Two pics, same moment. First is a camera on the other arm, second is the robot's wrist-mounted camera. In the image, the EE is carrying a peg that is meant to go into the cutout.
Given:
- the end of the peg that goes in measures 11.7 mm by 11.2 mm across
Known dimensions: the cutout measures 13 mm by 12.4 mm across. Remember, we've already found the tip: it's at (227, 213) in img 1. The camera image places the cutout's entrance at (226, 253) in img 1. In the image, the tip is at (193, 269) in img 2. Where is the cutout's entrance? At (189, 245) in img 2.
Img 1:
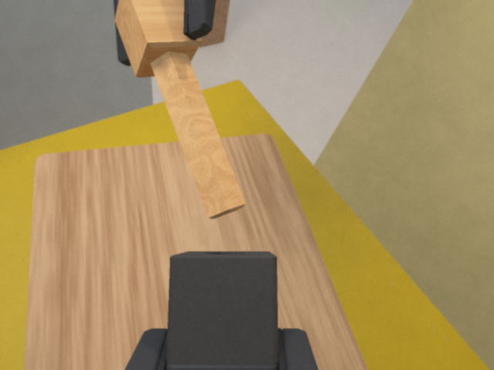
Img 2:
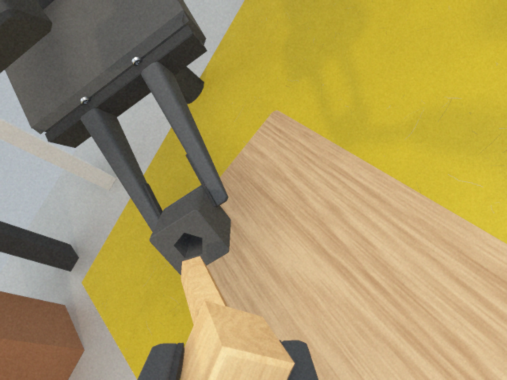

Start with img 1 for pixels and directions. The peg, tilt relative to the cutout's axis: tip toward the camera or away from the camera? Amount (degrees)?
away, 1.4 degrees

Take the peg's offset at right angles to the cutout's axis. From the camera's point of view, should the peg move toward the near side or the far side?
Toward the near side.

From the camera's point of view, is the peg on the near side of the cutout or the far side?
The far side.

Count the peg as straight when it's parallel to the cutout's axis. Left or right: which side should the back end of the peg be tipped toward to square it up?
Right

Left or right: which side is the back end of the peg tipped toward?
Left
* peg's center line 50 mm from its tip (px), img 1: (169, 63)
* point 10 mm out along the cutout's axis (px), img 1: (226, 216)
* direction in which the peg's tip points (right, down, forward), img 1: [0.36, 0.93, -0.10]
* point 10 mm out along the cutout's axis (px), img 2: (186, 259)
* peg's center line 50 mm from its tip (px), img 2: (220, 336)
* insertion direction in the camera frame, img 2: [-0.03, -0.38, 0.92]
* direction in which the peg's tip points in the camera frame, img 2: [-0.31, -0.13, 0.94]
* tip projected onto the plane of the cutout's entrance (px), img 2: (197, 254)
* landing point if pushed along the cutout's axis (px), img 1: (226, 252)
